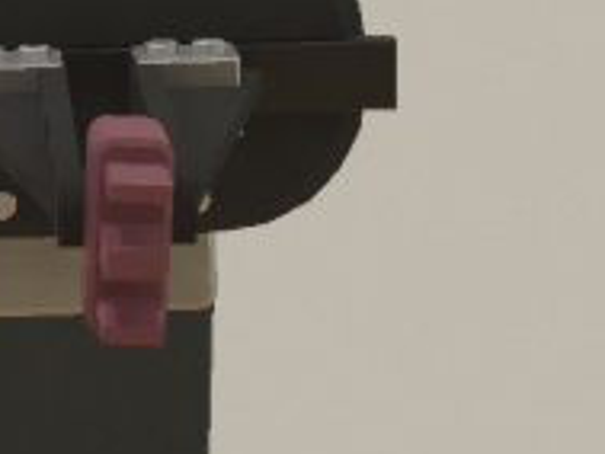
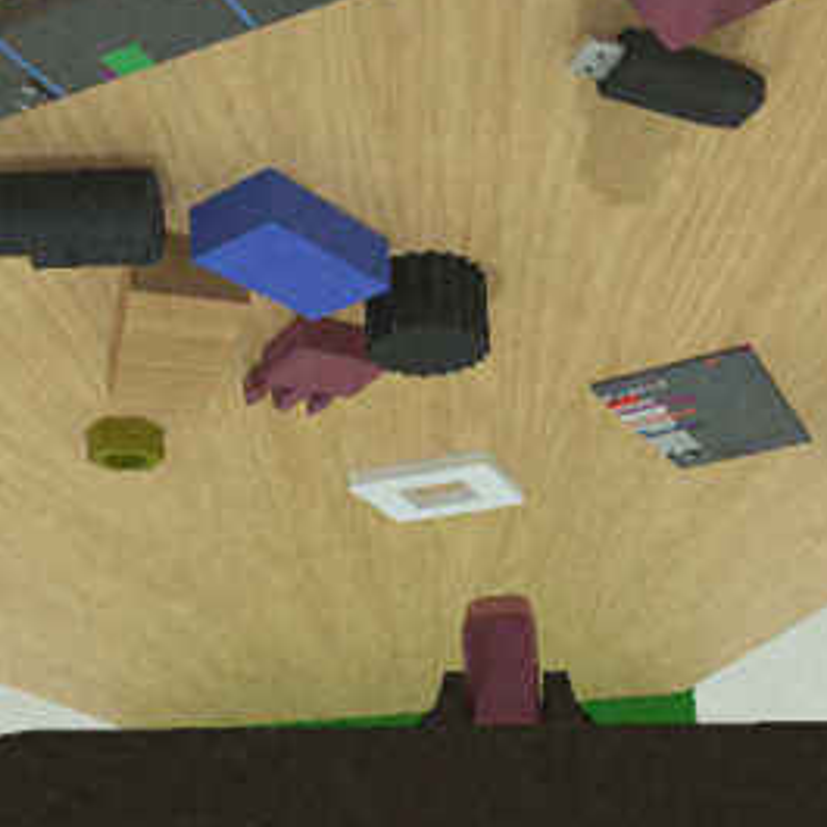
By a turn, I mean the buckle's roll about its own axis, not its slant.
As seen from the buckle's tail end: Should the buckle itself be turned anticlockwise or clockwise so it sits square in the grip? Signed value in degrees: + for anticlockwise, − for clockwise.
-4.4
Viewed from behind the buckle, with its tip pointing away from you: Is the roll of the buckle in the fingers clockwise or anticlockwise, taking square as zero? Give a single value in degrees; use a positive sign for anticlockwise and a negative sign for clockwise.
4.4
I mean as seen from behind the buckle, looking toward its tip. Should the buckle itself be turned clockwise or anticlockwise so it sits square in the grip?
clockwise
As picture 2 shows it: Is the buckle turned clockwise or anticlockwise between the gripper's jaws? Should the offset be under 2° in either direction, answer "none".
anticlockwise
